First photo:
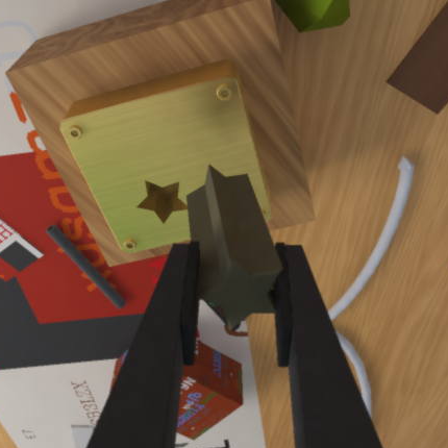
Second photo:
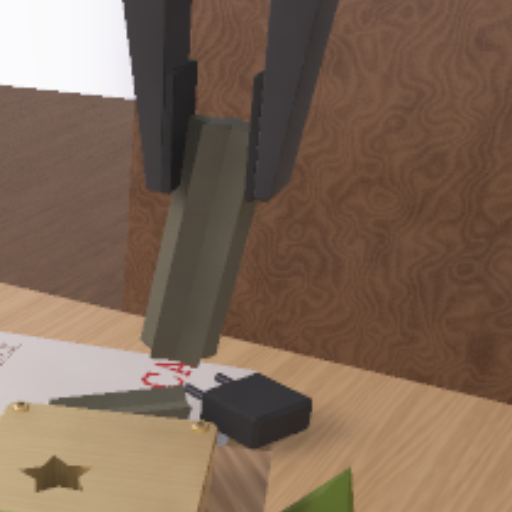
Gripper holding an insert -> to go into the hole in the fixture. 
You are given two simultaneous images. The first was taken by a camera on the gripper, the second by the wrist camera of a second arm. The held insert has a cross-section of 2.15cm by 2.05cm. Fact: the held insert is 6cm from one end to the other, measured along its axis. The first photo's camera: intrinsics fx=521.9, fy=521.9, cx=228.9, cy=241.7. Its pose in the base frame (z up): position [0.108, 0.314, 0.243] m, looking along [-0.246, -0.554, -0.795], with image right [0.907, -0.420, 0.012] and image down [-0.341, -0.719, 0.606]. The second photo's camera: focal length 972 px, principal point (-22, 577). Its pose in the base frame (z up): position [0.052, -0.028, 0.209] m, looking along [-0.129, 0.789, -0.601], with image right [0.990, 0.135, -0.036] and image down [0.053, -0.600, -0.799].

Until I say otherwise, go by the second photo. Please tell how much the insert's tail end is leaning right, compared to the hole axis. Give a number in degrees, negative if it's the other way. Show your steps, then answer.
Tip at (176, 354)
50 mm back along its center line: (222, 164)
If it were straight, that would be at (193, 165)
The difference has a component of 30.0 px right
At about 4.09 px/mm, that's 30.0 / 4.09 = 7.3 mm
Its tail end leans asin(7.3 / 50) = 8° that way, so its tip points left
Final answer: 8
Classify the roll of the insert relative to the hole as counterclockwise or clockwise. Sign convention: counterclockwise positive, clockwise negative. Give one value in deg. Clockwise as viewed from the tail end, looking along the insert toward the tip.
-15
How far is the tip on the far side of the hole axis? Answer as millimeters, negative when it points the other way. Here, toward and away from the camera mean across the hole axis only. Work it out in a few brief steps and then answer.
The second photo: tip at (176, 354), hole at (56, 474)
The first photo: tip at (219, 192), hole at (162, 200)
Let g be the gap along the axis, d the offset away from the second photo's camera, and s the offset to the right in the second photo
s ≈ 32.0 mm
In the second photo it looks 33.7 mm out along the axis: 0.86 g + 0.51 d - 0.03 s = 33.7
In the first photo it looks -5.9 mm out along the axis: 0.55 g - 0.67 d - 0.5 s = -5.9
Solving: g = 33.1 mm, d = 12.1 mm
Final answer: 12.1
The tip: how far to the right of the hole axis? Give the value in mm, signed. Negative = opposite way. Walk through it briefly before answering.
Tip at (176, 354), hole at (56, 474)
Gap along the axis ≈ 33.2 mm
Pushed straight in, it lands at (166, 458)
Its miss has a component of 108.7 px right
Scale that way ≈ 3.4 px/mm
Offset = 108.7 / 3.4 = 32.0 mm
Final answer: 32.0
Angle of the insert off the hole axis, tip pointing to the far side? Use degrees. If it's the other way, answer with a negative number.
-5
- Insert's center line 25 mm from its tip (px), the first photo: (228, 227)
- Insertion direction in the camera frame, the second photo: [0.04, 0.80, 0.60]
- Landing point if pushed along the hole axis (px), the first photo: (220, 146)
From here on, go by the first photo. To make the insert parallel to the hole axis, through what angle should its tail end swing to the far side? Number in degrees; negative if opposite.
8
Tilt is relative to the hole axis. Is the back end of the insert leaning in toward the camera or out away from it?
toward
